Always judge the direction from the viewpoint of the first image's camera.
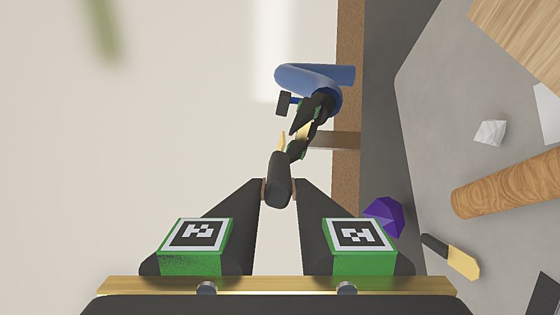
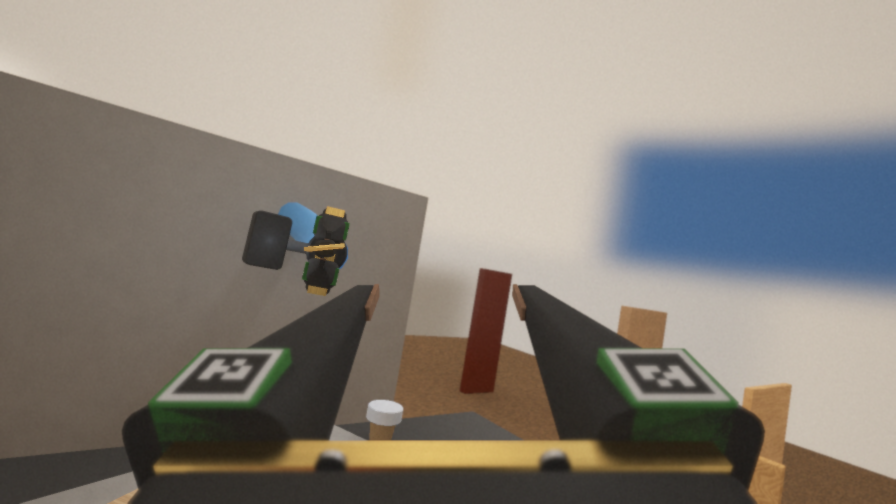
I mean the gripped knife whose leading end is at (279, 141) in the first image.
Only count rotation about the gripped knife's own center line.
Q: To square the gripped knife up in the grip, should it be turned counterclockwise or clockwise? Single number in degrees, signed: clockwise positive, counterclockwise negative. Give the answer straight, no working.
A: -18

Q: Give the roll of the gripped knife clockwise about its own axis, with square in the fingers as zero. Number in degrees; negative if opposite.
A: 18
